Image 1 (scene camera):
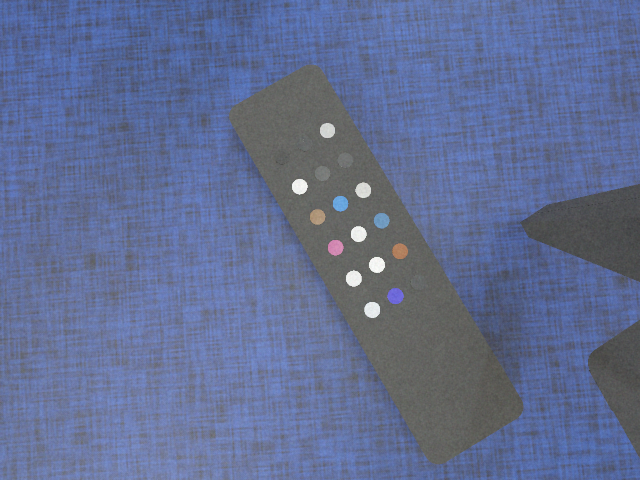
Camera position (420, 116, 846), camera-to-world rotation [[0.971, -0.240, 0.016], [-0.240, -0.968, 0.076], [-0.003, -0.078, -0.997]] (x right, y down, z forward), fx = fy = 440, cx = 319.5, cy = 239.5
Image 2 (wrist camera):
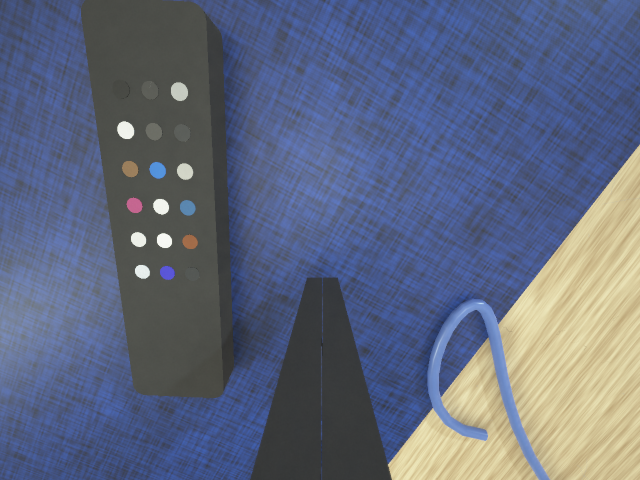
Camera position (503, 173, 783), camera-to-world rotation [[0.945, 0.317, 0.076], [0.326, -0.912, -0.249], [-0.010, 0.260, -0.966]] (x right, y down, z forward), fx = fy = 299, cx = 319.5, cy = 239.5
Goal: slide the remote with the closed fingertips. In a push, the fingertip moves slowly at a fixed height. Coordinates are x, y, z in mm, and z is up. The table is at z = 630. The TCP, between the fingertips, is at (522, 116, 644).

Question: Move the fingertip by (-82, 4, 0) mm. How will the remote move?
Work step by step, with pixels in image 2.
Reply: The push goes from (322, 282) to (162, 222).
In image 2, it goes mostly left.
The center of mass is at (173, 227).
The push's line passes through the center of mass.
Pushing left, through the center of mass, slides it with almost no turn.
Answer: It slides along with almost no turn.

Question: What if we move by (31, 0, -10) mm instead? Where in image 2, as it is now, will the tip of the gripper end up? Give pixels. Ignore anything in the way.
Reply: (377, 292)

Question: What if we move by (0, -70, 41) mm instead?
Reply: (268, 462)
